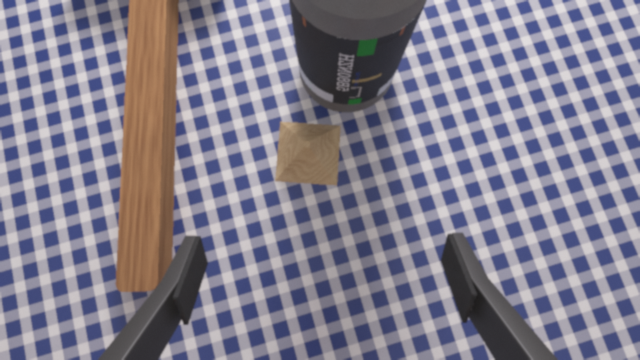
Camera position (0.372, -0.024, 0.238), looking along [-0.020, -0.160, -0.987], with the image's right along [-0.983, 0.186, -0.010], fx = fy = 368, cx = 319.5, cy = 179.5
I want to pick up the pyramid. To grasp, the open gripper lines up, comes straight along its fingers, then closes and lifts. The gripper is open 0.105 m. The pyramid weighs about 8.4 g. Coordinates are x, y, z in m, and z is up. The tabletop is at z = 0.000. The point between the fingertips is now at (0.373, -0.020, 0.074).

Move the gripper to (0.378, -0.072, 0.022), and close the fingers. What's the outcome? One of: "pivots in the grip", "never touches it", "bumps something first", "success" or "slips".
never touches it
